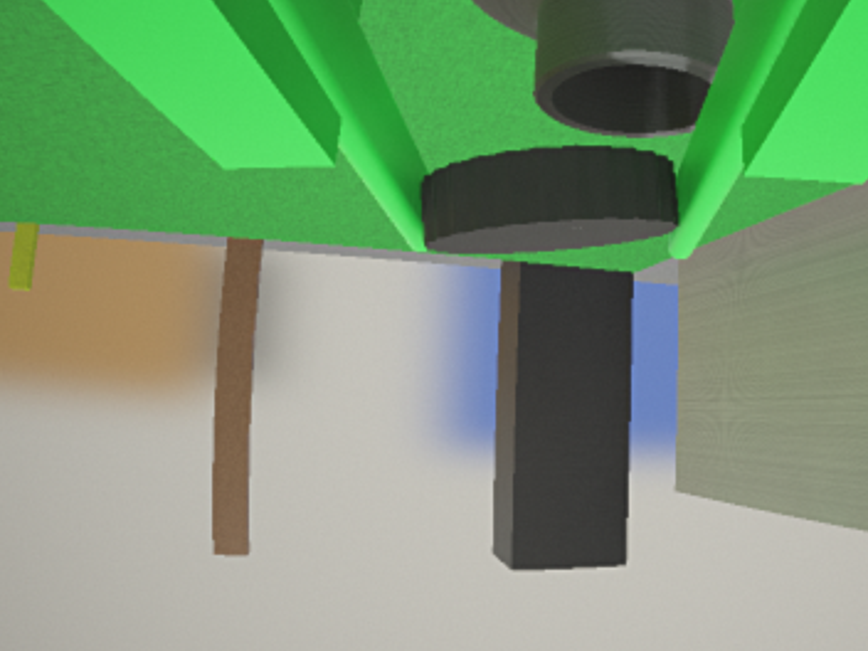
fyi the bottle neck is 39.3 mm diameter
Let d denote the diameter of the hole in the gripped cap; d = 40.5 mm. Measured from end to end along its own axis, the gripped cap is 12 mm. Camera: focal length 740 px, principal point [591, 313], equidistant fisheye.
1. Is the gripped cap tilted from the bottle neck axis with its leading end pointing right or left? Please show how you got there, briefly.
Leading end at [547, 176]
10 mm back along its center line: [551, 230]
If it were straight, that would be at [545, 229]
The difference has a component of 5.8 px right
At about 5.54 px/mm, that's 5.8 / 5.54 = 1.0 mm
Its back end leans asin(1.0 / 10) = 6° that way, so its leading end points left
=> left

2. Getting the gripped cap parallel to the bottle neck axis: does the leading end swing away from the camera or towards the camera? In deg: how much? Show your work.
If it were straight, the gripped cap would be seen about 72° from end-on
It's seen about 79° from end-on
Its back end leans 79 - 72 = 7° away from the camera, so its leading end points towards the camera
=> away, 7 deg

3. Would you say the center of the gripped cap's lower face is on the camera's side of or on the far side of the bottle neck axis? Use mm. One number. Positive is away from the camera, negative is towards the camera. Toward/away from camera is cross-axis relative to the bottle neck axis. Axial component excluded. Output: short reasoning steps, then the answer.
Leading end at [547, 176], bottle neck at [636, 102]
Gap along the axis ≈ 15.6 mm
Pushed straight on, it lands at [550, 98]
Its miss has a component of 2.0 px towards the camera
Scale that way ≈ 2.13 px/mm
Offset = 2.0 / 2.13 = 0.9 mm
=> -0.9
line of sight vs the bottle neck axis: 66 deg
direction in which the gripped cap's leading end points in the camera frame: [-0.08, -1.00, 0.01]
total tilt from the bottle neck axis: 9 deg
